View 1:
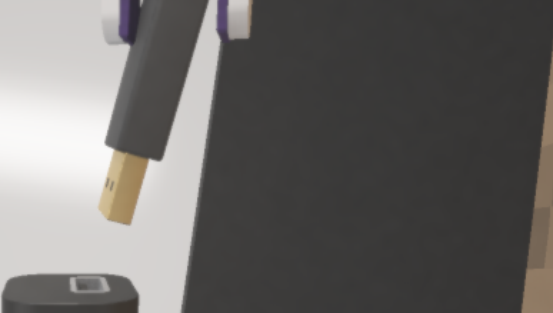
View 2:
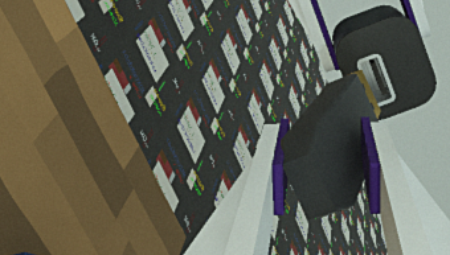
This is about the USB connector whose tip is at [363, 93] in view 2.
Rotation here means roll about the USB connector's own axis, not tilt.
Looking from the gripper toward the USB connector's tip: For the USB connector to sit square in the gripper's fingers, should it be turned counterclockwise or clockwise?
Clockwise

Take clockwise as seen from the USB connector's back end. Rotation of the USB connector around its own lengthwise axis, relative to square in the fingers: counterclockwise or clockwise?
Counterclockwise
